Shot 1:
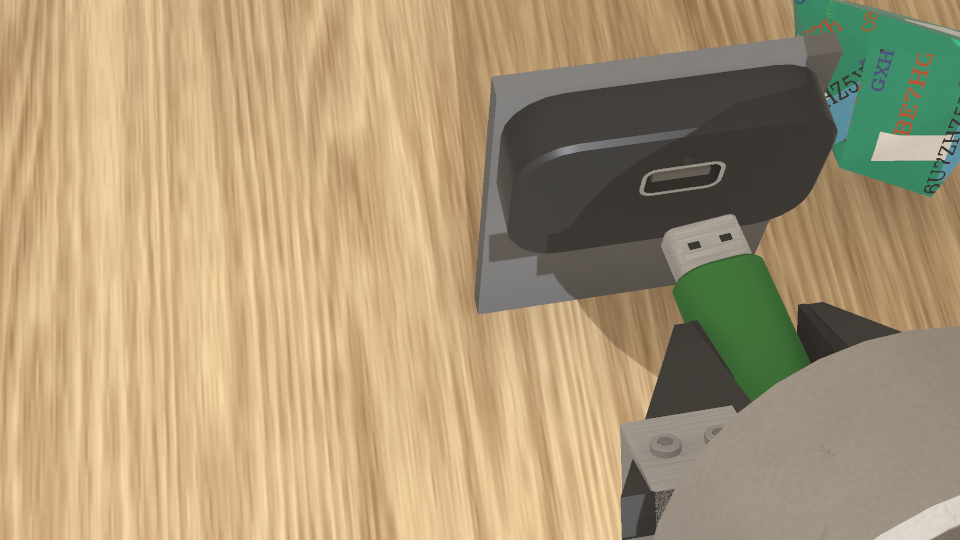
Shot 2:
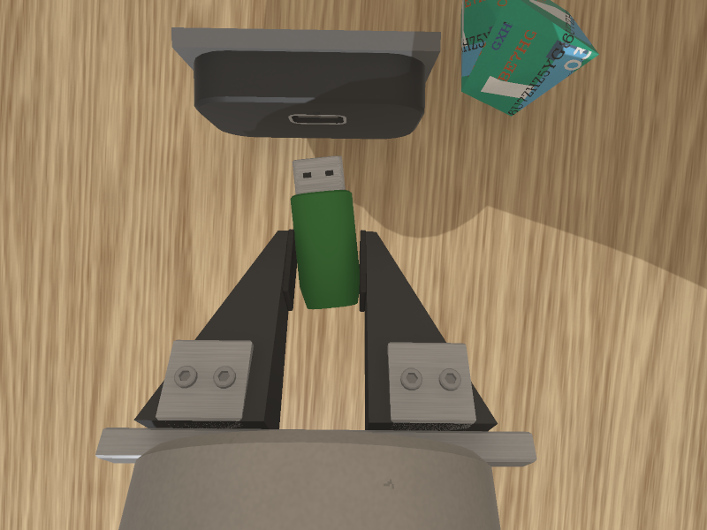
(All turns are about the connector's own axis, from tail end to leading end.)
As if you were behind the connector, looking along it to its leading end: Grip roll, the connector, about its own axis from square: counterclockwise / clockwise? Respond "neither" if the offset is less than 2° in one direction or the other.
neither
